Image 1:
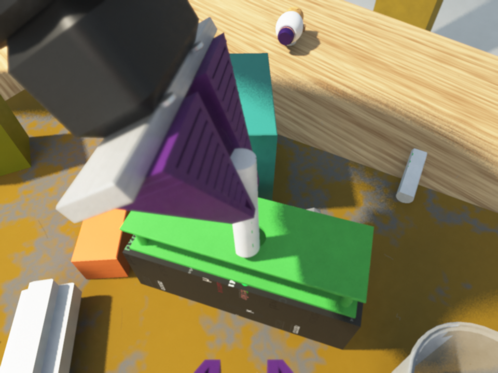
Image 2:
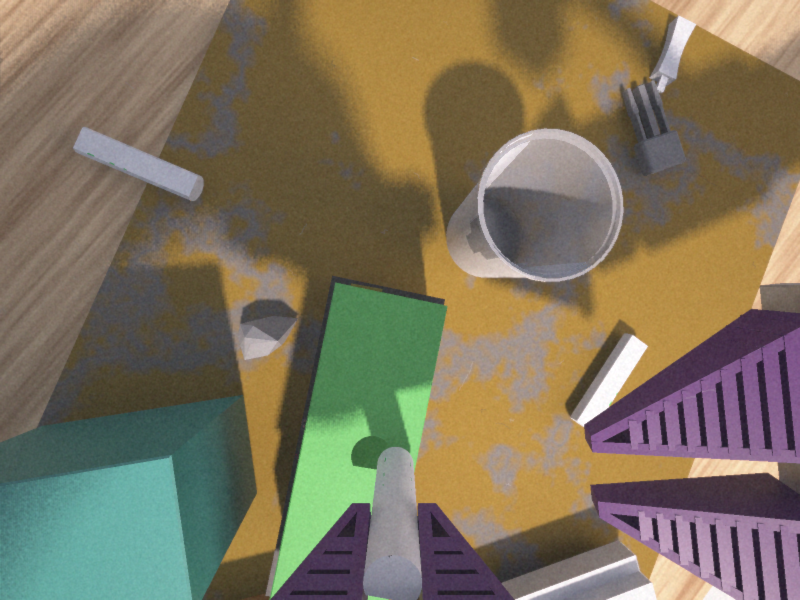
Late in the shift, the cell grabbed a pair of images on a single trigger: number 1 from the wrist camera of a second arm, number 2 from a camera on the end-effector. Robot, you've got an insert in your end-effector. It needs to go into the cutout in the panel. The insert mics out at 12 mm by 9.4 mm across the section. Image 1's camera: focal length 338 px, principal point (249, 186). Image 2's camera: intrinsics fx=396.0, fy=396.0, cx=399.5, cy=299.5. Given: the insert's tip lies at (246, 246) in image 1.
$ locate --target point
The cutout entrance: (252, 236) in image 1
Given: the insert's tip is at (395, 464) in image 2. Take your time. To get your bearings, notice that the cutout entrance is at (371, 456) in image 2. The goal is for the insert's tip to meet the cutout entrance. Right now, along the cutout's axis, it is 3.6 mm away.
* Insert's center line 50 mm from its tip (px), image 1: (239, 162)
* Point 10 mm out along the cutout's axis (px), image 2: (372, 468)
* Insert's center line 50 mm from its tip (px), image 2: (392, 577)
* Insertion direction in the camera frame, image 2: [-0.11, 0.00, 0.99]
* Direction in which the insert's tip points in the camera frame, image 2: [0.00, -0.05, 1.00]
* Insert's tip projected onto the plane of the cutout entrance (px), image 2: (394, 459)
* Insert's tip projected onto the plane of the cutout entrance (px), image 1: (246, 250)
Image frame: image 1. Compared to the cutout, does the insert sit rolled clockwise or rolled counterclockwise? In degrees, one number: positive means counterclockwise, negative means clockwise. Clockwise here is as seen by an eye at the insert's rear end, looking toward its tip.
1
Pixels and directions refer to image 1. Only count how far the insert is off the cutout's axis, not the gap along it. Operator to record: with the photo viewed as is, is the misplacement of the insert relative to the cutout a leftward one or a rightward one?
Leftward
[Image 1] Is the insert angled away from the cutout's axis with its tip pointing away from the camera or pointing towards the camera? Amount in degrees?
Towards, 6 degrees
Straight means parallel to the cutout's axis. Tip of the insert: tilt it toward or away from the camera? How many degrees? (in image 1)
Away, 6°
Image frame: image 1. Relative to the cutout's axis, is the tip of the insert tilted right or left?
Right
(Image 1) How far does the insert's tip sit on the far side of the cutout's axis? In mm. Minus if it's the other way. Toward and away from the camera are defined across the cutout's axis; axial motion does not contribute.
-7.7
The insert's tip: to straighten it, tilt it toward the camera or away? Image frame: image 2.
Away, by 2°.
